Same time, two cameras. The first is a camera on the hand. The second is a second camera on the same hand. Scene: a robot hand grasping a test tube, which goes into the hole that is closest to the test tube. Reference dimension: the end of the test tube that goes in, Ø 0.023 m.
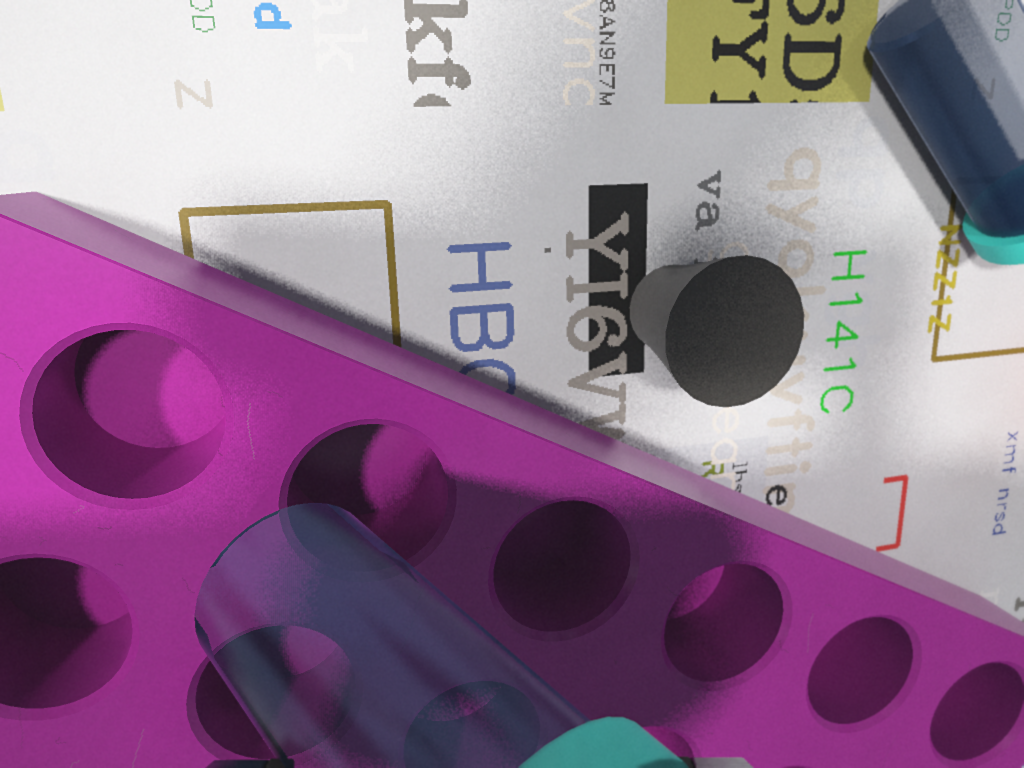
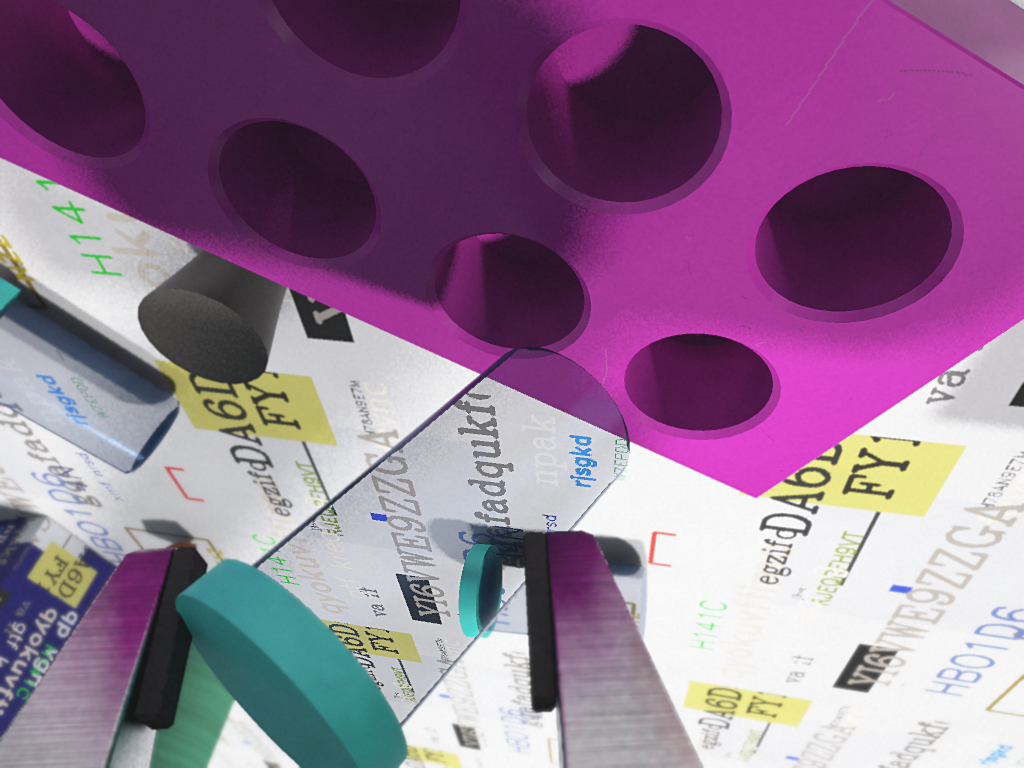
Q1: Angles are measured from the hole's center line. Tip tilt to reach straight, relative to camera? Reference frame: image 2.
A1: 3° toward the camera.
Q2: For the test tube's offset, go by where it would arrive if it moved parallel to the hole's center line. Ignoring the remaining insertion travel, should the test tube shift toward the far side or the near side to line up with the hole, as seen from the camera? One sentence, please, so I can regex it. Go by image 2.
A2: It should shift toward the far side.
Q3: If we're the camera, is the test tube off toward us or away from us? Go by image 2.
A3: toward us
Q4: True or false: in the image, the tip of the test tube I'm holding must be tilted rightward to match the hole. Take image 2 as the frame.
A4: False
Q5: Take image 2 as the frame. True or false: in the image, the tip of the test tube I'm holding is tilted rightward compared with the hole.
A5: True
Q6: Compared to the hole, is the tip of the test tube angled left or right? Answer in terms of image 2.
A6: Right.
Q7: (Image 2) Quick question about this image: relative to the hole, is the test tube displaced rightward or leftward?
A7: It's displaced rightward.
